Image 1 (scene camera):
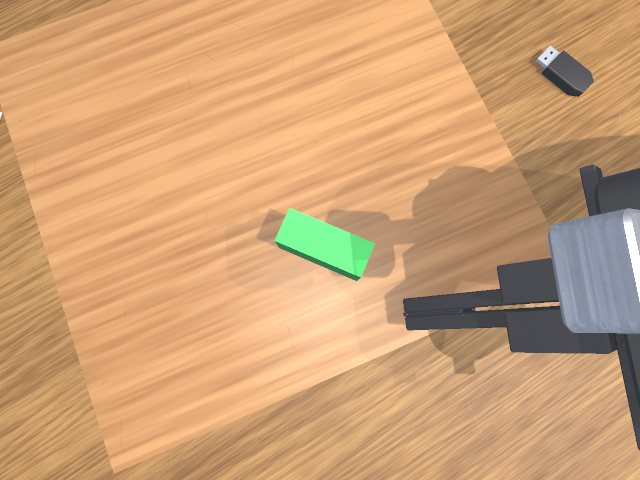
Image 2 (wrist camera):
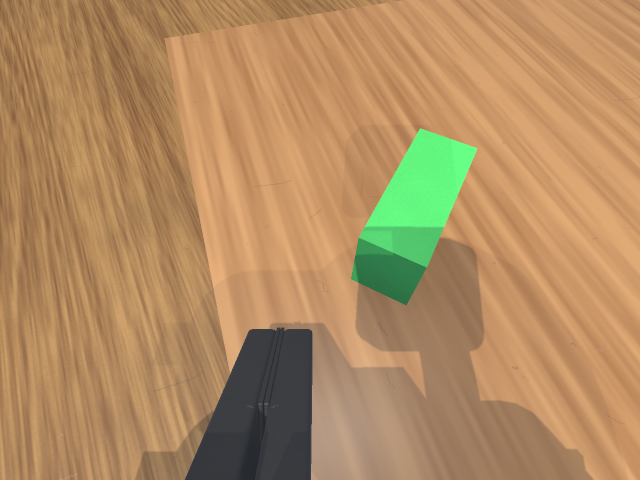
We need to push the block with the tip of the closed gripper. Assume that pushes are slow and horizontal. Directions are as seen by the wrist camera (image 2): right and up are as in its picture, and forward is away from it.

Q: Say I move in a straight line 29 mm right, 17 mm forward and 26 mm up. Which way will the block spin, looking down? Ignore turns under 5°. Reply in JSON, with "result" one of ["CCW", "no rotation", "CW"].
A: {"result": "no rotation"}
